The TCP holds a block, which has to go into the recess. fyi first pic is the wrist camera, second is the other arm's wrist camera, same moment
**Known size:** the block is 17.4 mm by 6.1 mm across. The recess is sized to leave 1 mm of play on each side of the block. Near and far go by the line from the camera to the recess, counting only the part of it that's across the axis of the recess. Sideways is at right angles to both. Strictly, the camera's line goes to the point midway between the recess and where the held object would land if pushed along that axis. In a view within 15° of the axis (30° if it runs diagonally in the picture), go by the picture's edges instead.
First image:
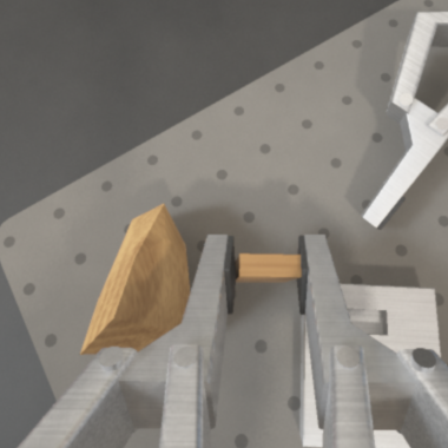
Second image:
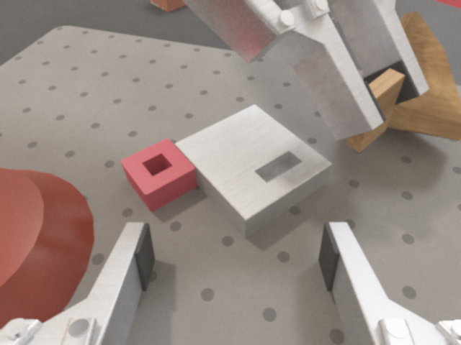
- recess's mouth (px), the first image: [359, 321]
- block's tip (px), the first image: [258, 273]
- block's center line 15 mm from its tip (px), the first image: [264, 269]
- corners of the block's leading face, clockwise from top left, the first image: [234, 263], [283, 264], [283, 282], [233, 282]
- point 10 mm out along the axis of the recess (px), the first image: [366, 322]
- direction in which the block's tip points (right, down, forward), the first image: [-0.12, 0.31, 0.94]
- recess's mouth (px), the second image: [278, 166]
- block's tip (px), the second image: [366, 137]
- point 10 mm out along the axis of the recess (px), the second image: [281, 149]
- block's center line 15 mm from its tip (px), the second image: [374, 111]
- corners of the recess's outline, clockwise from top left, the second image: [254, 171], [289, 150], [302, 161], [267, 183]
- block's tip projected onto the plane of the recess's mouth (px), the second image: [362, 148]
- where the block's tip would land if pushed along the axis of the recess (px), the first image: [259, 274]

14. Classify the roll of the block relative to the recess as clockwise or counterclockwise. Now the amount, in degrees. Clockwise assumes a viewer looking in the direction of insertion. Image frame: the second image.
3 degrees counterclockwise

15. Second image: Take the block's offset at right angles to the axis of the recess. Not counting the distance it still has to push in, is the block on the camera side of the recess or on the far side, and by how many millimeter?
On the far side, 22 mm.

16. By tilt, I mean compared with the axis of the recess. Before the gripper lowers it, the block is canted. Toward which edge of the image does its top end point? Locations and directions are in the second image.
Left

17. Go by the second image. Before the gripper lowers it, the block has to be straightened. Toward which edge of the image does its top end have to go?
Right

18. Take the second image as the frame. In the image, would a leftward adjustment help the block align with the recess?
Yes

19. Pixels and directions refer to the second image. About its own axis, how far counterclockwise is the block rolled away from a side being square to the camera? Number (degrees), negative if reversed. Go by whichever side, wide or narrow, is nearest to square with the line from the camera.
-26

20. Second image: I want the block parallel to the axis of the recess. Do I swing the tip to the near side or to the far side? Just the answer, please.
near side

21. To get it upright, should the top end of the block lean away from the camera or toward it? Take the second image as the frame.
away

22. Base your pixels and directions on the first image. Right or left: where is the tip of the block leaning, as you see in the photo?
left

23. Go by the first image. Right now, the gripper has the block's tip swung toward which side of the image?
Left

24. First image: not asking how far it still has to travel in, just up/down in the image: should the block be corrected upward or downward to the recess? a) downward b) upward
a
